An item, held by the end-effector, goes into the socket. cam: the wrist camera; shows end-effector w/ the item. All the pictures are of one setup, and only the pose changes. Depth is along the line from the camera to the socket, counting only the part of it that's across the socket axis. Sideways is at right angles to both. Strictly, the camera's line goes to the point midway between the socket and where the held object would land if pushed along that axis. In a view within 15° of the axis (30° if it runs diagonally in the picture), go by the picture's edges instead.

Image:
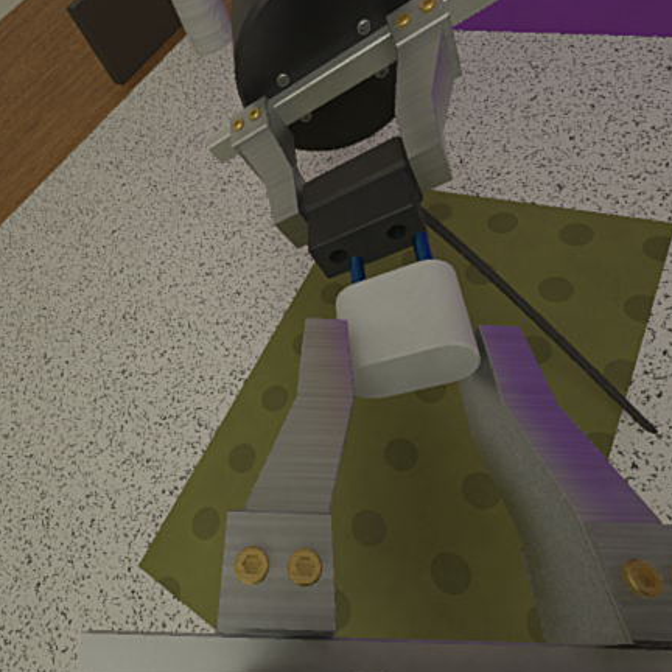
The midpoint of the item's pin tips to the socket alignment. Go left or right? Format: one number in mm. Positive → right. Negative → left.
-5.5

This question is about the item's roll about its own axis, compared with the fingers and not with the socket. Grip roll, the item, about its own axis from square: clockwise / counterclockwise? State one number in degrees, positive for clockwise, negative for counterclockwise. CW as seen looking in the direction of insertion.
-31

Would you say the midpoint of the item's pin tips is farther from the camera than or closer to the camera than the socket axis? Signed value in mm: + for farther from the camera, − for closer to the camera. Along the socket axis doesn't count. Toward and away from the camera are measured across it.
-1.8

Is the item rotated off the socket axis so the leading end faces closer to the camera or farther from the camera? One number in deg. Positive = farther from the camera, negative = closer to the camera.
0

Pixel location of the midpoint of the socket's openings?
(367, 245)

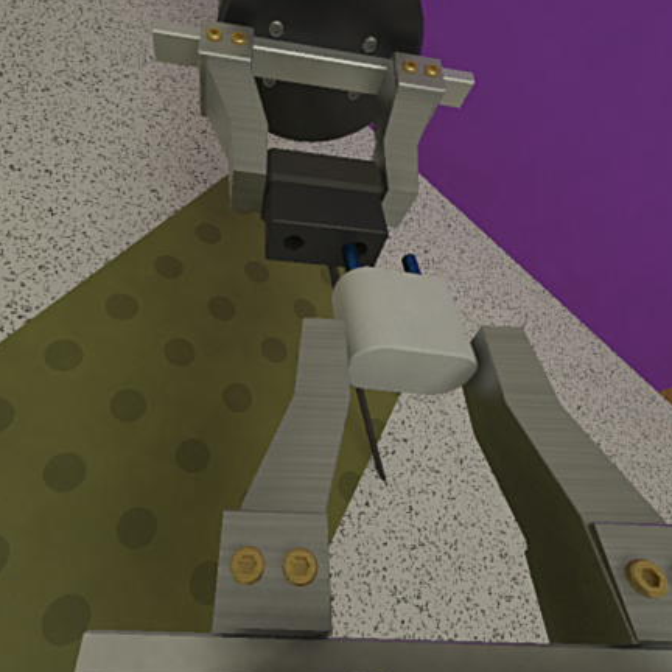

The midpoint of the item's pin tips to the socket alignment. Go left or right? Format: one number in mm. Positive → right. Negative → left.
-14.9

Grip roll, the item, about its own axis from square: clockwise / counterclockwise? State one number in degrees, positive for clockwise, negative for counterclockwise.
11

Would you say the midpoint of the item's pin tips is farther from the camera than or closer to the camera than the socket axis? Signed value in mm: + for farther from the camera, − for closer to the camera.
6.3

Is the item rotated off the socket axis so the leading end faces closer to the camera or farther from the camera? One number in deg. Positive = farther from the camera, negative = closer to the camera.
3

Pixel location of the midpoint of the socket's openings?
(325, 247)

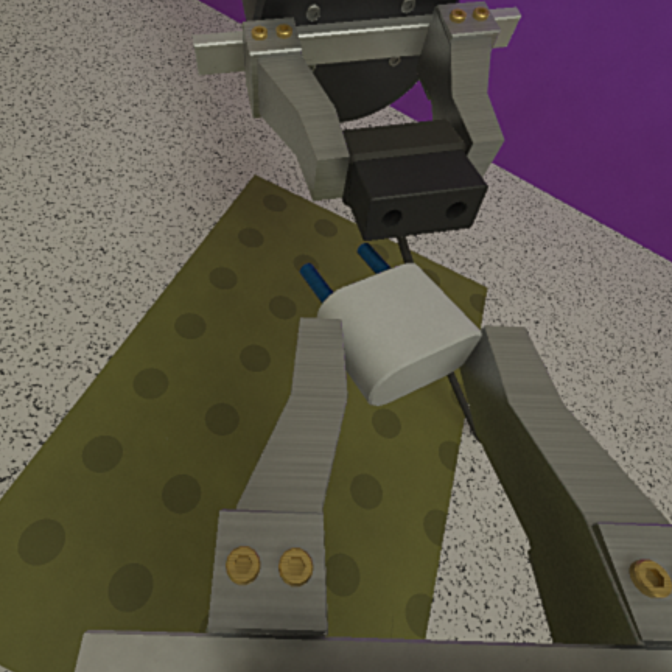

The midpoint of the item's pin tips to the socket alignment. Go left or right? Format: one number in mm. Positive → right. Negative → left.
27.3

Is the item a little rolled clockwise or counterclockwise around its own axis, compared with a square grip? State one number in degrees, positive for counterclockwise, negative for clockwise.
3

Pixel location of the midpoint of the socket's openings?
(424, 215)

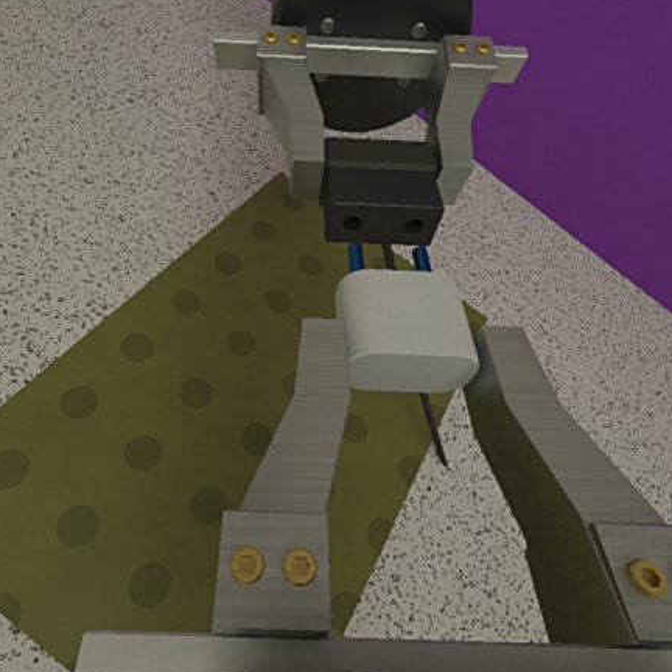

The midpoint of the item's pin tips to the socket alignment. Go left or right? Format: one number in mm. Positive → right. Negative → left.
0.0

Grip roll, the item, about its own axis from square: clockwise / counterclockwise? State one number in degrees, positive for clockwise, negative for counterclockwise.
0

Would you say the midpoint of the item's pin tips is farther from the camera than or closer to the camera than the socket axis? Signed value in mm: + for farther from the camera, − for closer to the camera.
0.0

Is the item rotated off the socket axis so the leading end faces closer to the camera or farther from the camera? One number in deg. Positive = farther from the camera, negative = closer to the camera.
0

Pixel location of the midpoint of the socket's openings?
(382, 226)

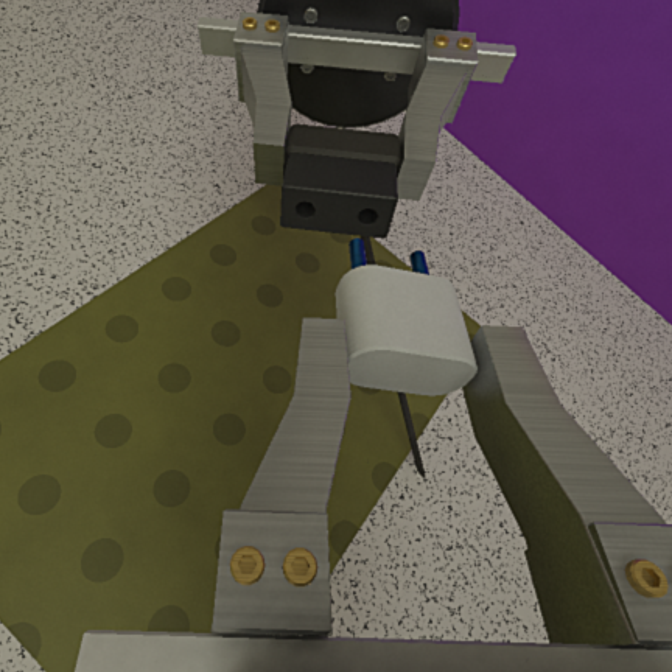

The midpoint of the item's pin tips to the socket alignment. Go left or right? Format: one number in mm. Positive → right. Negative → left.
-15.1

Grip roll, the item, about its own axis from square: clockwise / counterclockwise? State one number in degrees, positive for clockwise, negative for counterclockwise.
10

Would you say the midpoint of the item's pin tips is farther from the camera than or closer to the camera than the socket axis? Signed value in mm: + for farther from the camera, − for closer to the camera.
5.4

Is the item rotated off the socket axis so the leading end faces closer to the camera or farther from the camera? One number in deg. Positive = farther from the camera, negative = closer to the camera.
-1

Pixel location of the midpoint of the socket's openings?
(336, 213)

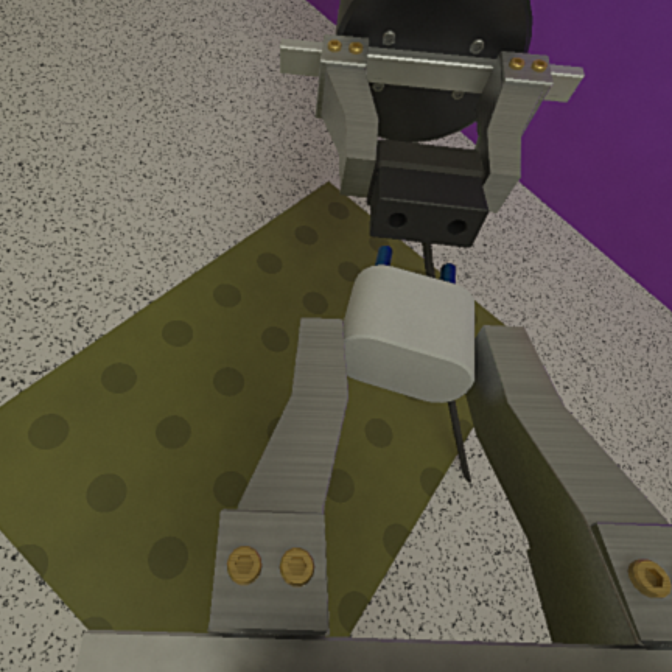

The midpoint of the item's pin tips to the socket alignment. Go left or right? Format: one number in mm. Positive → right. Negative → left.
3.8

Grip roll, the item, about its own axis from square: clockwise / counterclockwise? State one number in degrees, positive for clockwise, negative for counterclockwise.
4

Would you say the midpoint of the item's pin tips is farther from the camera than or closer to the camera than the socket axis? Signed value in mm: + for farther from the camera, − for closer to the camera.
-1.6

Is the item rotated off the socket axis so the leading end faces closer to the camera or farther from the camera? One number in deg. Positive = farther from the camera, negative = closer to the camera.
5

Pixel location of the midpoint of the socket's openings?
(426, 224)
